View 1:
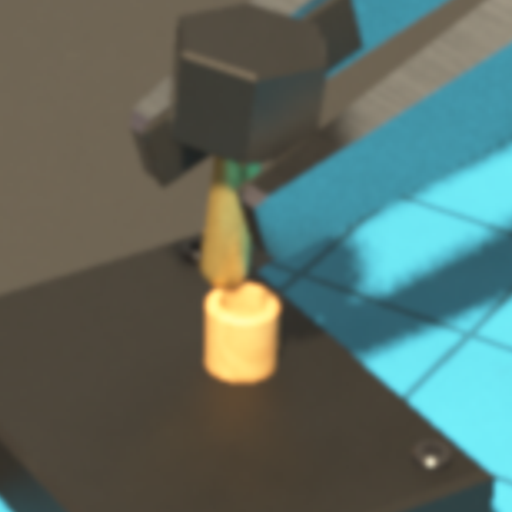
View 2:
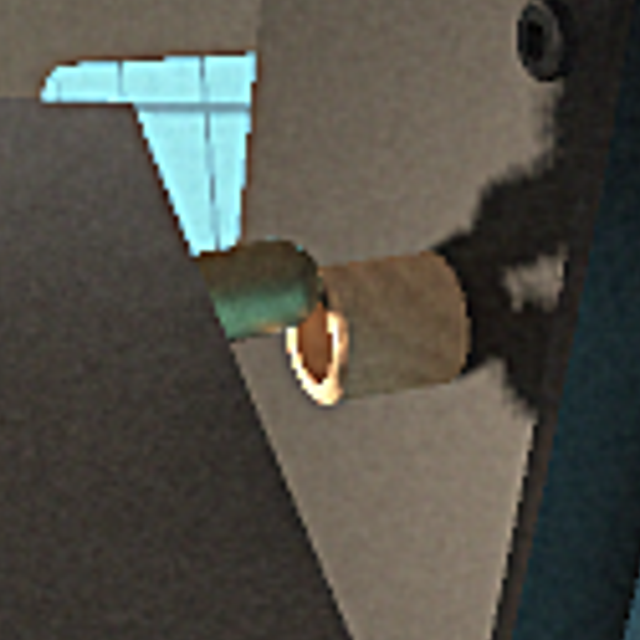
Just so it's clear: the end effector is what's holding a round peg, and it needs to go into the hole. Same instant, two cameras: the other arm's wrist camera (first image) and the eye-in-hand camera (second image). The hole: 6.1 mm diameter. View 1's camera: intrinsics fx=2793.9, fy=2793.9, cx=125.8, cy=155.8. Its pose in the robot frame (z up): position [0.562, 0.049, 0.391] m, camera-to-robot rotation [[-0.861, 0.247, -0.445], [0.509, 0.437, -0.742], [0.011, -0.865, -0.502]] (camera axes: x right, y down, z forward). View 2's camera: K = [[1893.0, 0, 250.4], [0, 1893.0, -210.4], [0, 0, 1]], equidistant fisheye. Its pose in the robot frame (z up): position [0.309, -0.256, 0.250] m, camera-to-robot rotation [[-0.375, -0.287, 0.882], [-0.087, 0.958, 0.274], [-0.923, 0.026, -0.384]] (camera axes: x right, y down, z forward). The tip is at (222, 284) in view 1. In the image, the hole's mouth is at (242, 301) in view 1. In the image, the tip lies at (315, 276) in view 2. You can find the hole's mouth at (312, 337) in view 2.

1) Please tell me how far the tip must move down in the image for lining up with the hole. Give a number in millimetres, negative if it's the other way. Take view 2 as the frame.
3.8
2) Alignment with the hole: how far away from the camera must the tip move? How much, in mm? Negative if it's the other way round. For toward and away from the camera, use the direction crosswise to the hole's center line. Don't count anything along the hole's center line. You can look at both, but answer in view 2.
2.3
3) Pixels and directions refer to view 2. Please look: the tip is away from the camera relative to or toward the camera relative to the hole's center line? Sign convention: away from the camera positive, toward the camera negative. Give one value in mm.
-2.3
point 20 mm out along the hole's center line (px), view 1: (248, 161)
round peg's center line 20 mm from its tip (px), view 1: (239, 144)
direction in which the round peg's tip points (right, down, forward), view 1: [-0.09, 0.87, 0.49]
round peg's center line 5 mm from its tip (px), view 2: (243, 291)
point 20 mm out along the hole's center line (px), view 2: (7, 378)
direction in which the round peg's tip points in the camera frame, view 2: [0.90, -0.07, 0.44]
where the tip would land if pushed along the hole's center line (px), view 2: (318, 276)
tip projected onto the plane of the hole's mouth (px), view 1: (222, 285)
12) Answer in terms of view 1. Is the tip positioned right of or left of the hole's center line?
left
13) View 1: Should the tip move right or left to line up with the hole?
right
